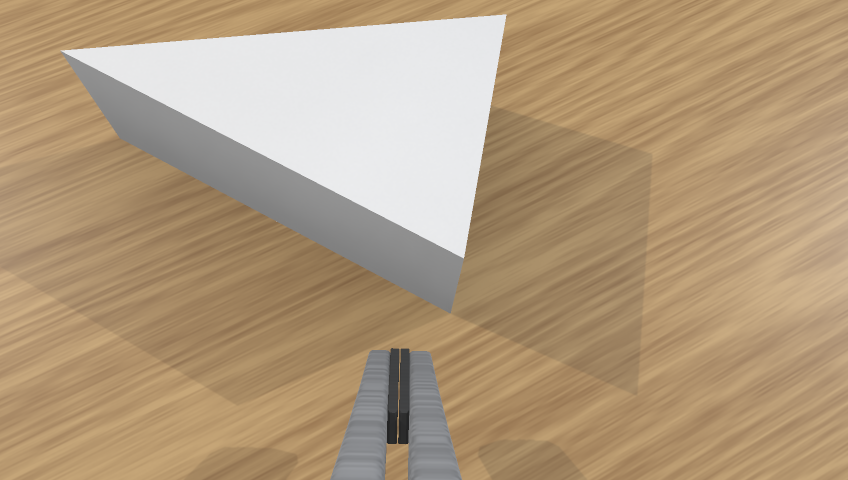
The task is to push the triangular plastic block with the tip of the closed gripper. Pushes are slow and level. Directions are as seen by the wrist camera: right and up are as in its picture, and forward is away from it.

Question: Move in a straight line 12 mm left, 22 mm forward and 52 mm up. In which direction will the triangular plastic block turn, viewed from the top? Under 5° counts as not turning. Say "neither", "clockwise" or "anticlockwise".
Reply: anticlockwise

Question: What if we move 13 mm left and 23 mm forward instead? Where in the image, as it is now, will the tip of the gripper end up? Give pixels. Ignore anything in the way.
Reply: (350, 346)

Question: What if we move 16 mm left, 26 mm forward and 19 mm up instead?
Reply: (338, 268)

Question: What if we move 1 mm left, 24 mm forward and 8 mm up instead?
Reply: (399, 313)
